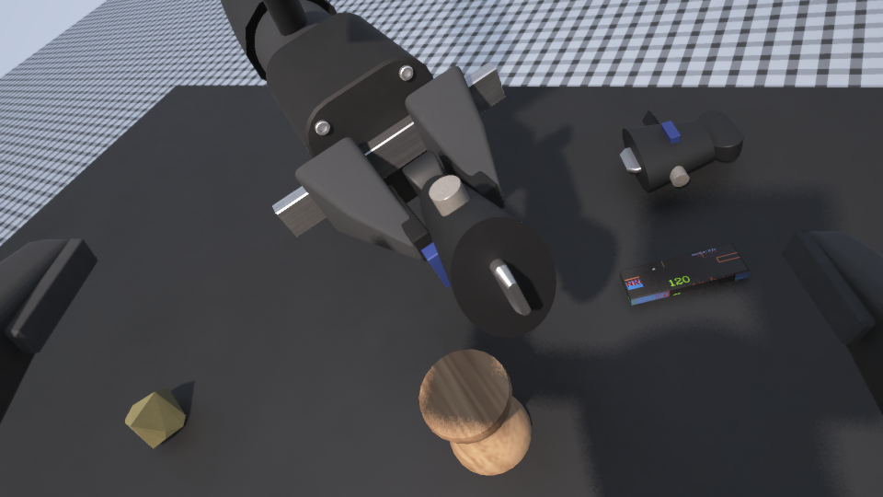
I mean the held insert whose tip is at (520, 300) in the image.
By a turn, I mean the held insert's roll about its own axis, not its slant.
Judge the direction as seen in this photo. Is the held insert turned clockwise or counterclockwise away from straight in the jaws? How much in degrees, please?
counterclockwise, 2 degrees
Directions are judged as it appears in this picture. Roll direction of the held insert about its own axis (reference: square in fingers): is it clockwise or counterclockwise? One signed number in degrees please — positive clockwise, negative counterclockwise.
-2
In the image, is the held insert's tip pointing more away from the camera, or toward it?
toward
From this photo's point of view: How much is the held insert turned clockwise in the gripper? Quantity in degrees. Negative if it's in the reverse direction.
-2
